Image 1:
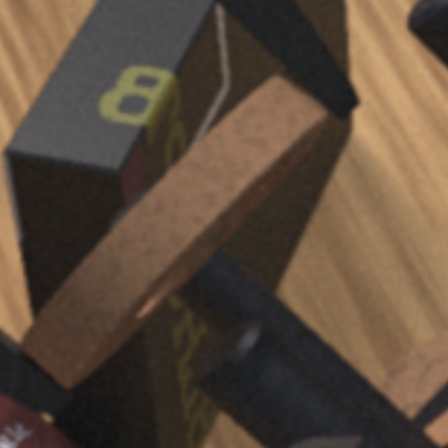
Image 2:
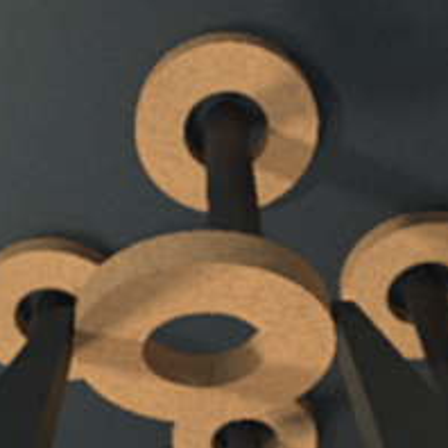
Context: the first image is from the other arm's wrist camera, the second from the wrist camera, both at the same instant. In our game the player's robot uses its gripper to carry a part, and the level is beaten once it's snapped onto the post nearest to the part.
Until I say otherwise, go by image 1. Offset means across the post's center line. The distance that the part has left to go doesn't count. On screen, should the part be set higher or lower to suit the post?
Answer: lower
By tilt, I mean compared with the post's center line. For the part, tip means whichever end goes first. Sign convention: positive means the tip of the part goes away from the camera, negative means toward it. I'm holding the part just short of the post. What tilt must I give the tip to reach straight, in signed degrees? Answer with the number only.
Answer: 15.3
